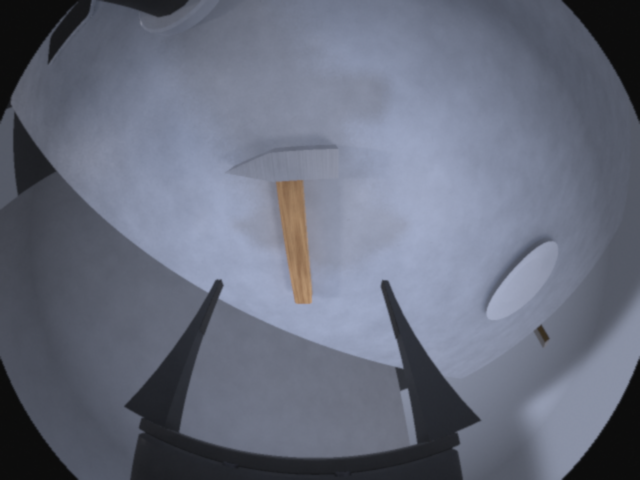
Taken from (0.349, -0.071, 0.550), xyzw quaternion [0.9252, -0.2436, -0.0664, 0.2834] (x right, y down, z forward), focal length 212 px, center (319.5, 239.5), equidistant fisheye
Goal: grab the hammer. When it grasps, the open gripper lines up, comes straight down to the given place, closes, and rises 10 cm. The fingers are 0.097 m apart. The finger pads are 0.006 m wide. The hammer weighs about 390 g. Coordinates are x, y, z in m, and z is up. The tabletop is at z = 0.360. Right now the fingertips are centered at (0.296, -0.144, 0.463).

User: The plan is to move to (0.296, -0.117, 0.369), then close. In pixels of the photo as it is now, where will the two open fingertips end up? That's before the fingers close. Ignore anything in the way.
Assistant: (240, 191) and (344, 188)

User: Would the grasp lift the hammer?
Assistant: Yes
